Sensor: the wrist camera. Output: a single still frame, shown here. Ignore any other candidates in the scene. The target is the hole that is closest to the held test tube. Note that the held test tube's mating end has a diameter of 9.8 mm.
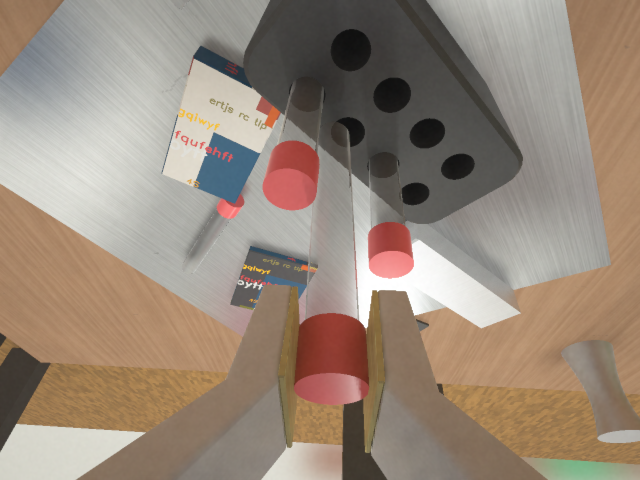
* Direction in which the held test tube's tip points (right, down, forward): [0.03, -0.71, 0.70]
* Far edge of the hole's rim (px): (346, 147)
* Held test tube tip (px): (332, 135)

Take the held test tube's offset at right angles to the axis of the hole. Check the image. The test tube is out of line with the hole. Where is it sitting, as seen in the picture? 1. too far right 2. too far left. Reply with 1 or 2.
2

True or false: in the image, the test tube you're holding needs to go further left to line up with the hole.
False

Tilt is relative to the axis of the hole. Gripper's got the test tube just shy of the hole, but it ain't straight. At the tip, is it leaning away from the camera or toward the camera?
Away

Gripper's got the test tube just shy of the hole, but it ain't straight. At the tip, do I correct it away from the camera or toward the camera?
Toward

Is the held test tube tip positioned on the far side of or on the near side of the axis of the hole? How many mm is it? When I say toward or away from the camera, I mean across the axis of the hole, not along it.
Near side, 2.5 mm

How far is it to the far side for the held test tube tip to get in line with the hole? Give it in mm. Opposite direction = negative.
+2.5
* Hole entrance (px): (347, 132)
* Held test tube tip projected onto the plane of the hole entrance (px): (333, 125)

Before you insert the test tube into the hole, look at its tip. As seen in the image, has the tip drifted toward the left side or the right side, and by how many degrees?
The left side, 2 degrees

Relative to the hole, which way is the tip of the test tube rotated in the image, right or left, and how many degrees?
Left, 2 degrees
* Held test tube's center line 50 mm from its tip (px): (332, 259)
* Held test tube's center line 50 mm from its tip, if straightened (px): (323, 266)
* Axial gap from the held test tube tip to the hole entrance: 5.8 mm
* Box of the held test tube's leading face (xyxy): [318, 121, 347, 148]
